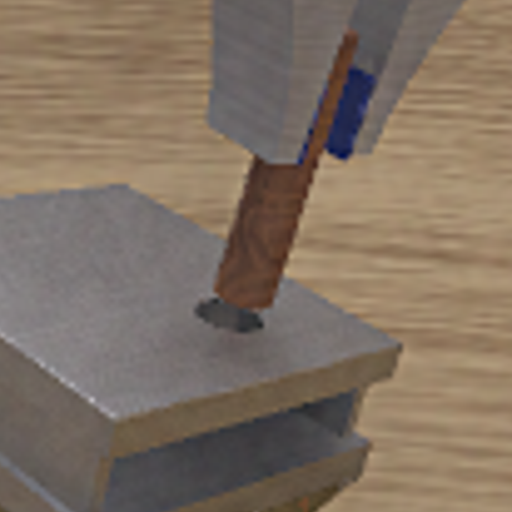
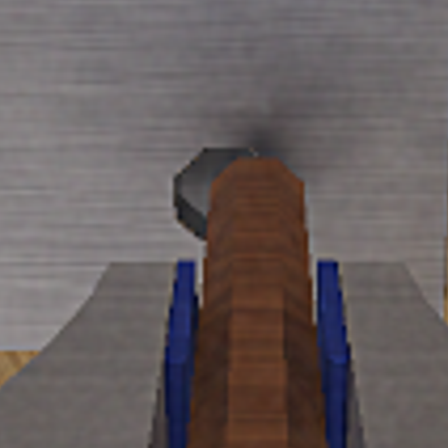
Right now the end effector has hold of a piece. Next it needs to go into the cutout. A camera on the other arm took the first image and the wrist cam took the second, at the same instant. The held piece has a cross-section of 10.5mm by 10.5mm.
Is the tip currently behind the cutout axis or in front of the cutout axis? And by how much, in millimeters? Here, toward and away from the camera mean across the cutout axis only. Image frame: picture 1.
3.3 mm behind
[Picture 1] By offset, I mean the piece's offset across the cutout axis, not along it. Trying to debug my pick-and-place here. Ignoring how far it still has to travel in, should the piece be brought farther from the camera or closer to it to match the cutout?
Closer
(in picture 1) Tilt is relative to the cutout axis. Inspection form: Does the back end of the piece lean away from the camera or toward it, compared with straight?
The back end leans 2.1° toward the camera.
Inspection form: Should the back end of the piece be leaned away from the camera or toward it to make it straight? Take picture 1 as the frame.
The back end should be leaned 2.1° away from the camera.
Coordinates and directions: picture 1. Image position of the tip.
[242, 295]
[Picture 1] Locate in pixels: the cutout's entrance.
[229, 315]
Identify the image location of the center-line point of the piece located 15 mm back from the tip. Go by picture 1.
[266, 219]
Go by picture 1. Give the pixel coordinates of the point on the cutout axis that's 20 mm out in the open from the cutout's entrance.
[255, 211]
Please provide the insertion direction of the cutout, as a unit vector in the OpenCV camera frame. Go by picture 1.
[-0.22, 0.88, 0.42]
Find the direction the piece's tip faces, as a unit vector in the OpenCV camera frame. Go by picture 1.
[-0.26, 0.85, 0.45]
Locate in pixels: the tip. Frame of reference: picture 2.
[257, 200]
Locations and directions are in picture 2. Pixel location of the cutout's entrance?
[227, 197]
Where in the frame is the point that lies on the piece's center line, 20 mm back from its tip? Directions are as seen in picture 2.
[257, 289]
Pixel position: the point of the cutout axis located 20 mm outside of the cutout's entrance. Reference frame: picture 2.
[221, 273]
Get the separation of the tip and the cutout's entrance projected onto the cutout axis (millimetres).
3.0
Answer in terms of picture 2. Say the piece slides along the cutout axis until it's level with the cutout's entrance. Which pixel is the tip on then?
[257, 190]
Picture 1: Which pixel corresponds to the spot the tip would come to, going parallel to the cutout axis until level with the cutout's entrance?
[238, 310]
